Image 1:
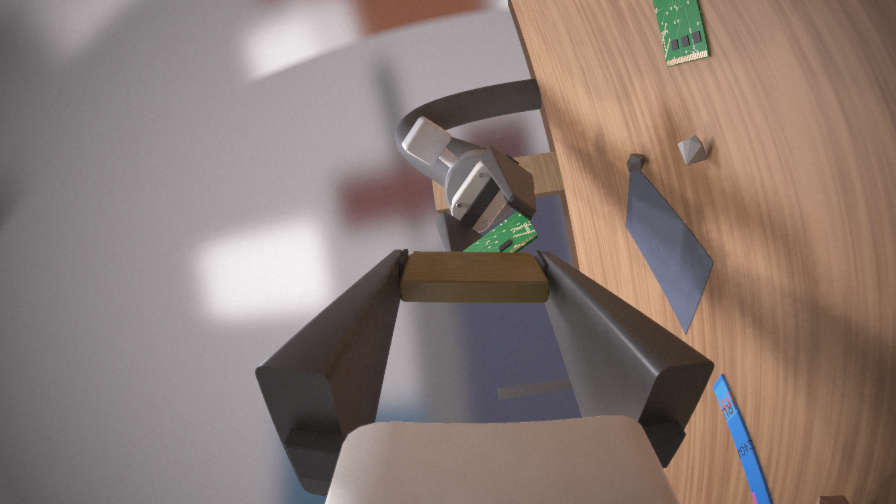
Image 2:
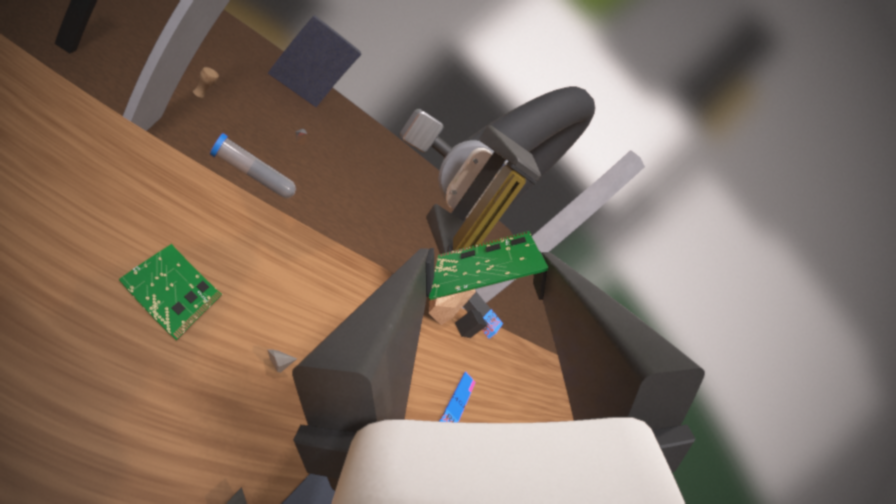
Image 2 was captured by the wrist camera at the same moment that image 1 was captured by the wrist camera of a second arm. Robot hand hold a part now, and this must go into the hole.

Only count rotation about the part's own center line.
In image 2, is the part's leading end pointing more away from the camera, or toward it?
away
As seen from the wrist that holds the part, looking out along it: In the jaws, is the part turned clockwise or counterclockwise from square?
counterclockwise
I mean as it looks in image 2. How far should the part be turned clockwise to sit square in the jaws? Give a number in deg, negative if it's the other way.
17.4
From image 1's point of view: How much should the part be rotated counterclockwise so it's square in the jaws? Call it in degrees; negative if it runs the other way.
17.4
